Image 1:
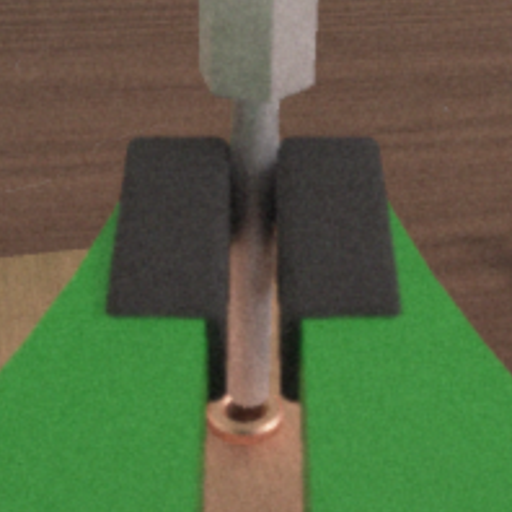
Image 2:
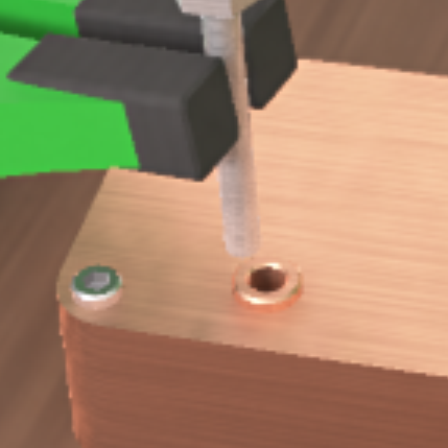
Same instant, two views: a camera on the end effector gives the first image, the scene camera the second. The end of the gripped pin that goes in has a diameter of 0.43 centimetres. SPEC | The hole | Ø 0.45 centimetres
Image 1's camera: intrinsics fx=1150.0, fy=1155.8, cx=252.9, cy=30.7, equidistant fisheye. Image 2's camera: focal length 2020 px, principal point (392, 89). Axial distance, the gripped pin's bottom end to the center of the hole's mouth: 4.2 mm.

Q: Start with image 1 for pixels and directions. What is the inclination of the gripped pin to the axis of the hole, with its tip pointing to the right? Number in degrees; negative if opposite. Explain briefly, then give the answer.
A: Tip at (248, 394)
30 mm back along its center line: (254, 146)
If it were straight, that would be at (247, 141)
The difference has a component of 6.3 px to the right
At about 10.85 px/mm, that's 6.3 / 10.85 = 0.6 mm
Its top leans asin(0.6 / 30) = 1° that way, so its tip points to the left
Answer: -1
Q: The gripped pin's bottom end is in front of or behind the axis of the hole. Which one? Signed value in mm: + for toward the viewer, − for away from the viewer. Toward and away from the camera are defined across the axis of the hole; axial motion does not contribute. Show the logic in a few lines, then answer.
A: Image 1: tip at (248, 394), hole at (244, 407)
Image 2: tip at (243, 246), hole at (267, 277)
Let g be the gap along the axis, d the offset away from image 1's camera, and s the offset to the right in image 1
s ≈ 0.4 mm
In image 1 it looks 1.4 mm out along the axis: 0.76 g + 0.65 d = 1.4
In image 2 it looks 3.7 mm out along the axis: 0.73 g - 0.33 d - 0.6 s = 3.7
Solving: g = 4.2 mm, d = -2.7 mm
Answer: 2.7
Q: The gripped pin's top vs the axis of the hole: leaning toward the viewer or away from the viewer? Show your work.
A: Tip at (248, 394)
30 mm back along its center line: (254, 146)
If it were straight, that would be at (247, 141)
The difference has a component of 4.6 px toward the viewer
At about 4.98 px/mm, that's 4.6 / 4.98 = 0.9 mm
Its top leans asin(0.9 / 30) = 2° that way, so its tip points away from the viewer
Answer: toward
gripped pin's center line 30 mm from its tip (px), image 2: (223, 43)
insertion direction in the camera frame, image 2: [-0.01, 0.79, 0.61]
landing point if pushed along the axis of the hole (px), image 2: (244, 272)
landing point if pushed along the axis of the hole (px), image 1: (248, 423)
